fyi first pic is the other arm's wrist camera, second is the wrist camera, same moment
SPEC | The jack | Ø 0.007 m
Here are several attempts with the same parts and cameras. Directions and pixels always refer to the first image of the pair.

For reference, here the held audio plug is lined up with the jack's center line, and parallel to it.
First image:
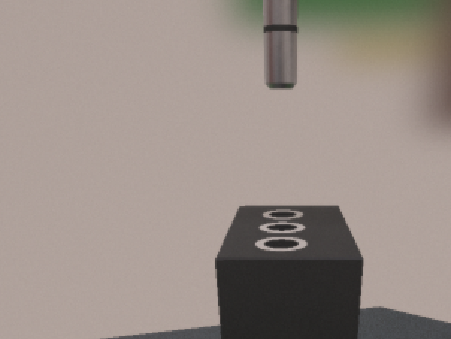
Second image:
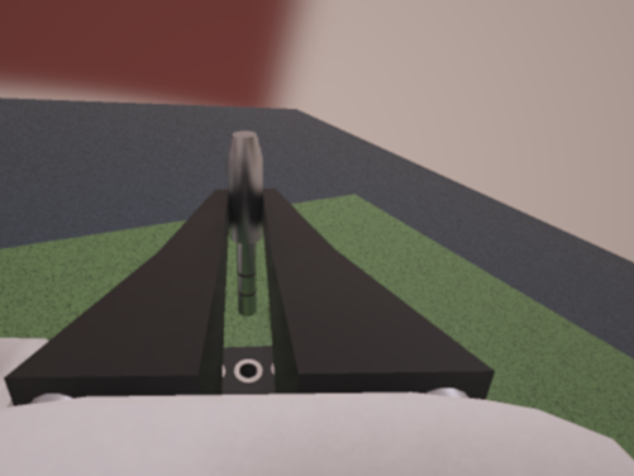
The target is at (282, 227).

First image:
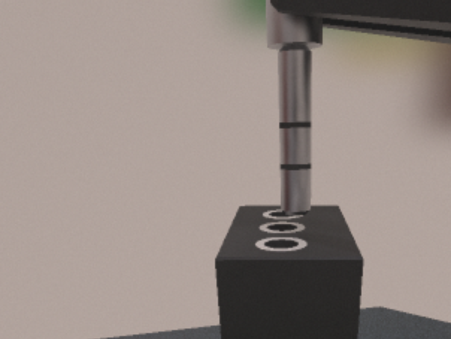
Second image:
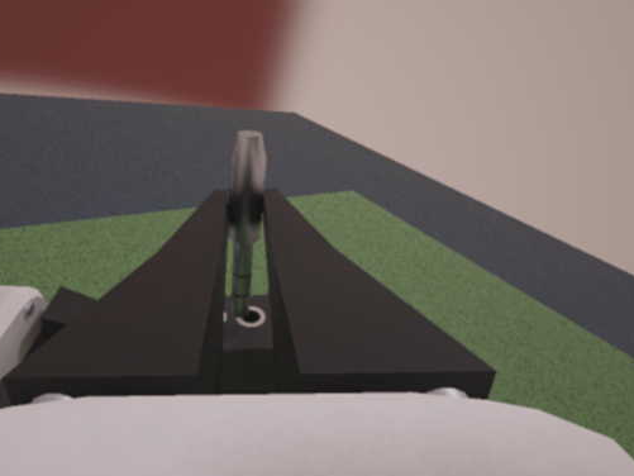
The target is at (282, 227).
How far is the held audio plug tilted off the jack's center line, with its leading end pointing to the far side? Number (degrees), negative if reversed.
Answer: -2

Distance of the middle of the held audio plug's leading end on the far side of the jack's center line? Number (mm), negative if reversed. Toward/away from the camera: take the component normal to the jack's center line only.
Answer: -3.9
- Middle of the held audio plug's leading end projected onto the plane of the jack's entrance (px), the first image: (295, 231)

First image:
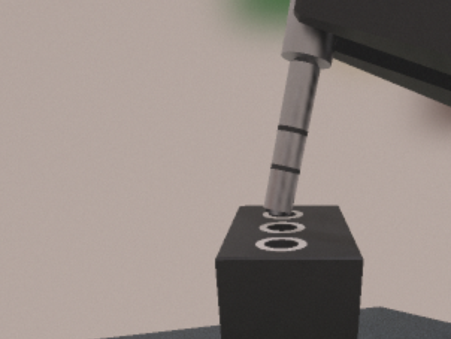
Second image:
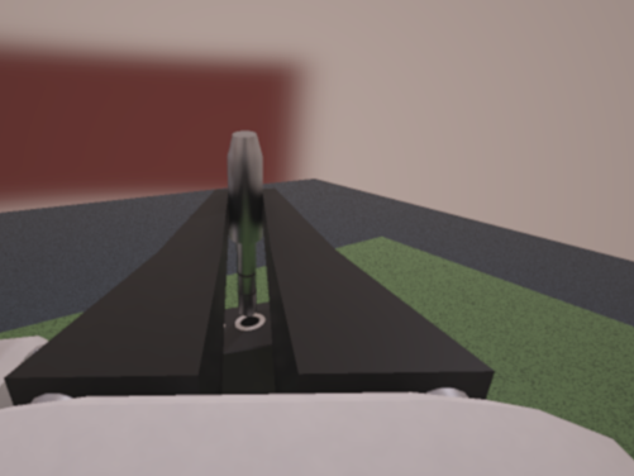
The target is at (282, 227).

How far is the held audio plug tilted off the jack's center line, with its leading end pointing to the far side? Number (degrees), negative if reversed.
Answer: -9

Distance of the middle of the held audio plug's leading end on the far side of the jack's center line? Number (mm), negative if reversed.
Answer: -0.3
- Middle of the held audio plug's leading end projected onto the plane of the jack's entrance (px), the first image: (277, 227)

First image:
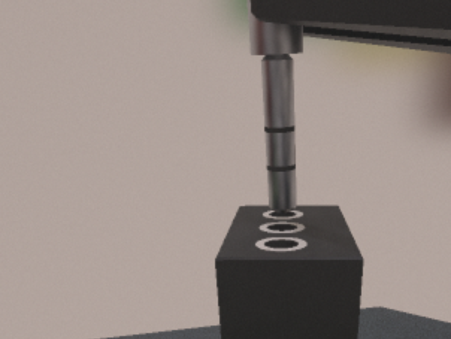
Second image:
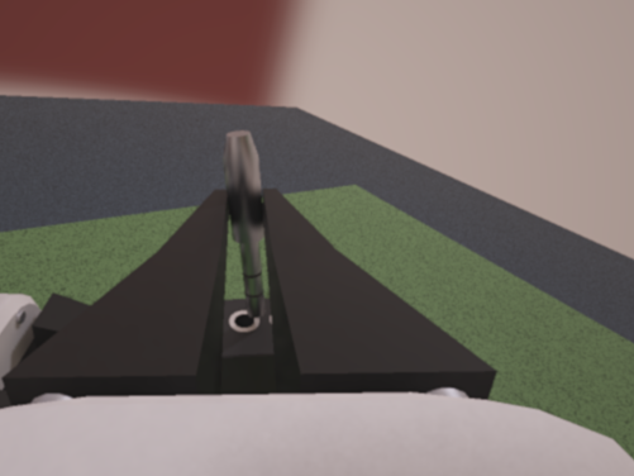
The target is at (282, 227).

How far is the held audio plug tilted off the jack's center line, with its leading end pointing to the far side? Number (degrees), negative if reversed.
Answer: 4

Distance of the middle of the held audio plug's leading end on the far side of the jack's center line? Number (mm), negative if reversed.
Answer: 4.1
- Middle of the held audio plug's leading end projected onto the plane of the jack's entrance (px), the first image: (283, 223)

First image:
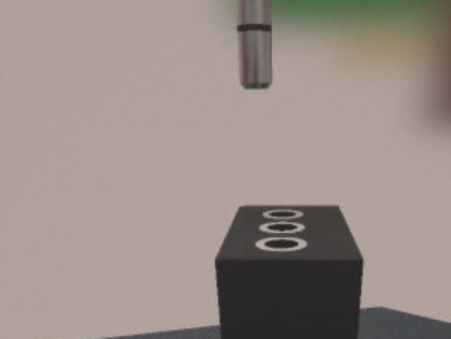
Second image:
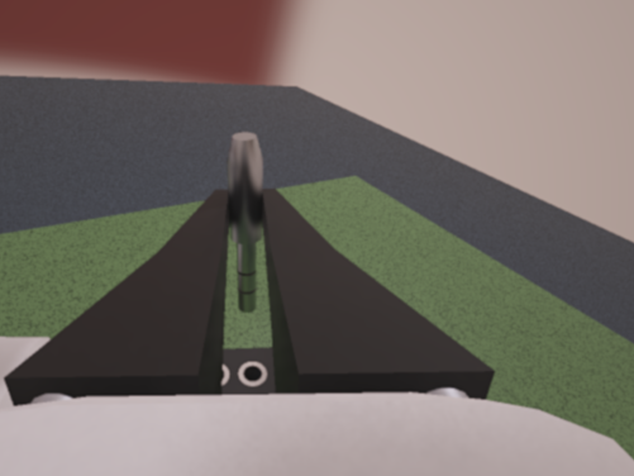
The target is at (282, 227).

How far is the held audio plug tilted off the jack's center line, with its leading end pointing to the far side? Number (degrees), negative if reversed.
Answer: 0

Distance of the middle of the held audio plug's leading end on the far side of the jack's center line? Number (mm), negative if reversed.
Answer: -1.3
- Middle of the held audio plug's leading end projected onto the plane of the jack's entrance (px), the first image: (260, 229)

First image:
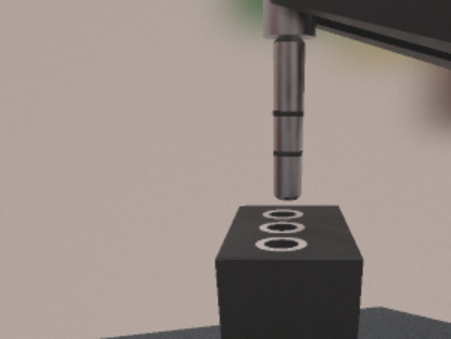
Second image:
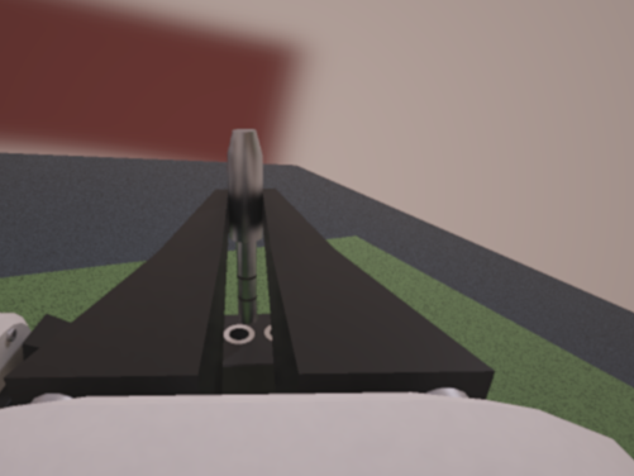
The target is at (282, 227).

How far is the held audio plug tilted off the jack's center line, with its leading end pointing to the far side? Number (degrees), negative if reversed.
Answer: 0

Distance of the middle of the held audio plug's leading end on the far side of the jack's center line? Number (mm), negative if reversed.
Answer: 2.9
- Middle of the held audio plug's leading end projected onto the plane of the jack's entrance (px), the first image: (287, 224)
